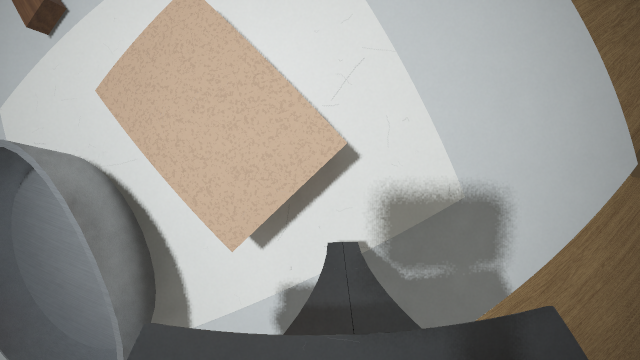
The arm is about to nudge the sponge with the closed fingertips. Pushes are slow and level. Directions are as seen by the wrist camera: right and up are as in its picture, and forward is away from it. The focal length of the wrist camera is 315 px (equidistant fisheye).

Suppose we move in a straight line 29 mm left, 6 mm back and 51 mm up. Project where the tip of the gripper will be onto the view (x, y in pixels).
[274, 129]

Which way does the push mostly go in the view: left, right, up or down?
up

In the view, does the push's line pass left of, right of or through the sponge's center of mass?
Right of it

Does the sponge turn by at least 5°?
Yes.

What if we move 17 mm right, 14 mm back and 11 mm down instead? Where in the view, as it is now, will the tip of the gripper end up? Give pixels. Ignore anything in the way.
[385, 278]

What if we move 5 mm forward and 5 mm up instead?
[341, 232]

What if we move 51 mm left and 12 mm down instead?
[231, 270]

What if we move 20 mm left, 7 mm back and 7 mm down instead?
[297, 266]
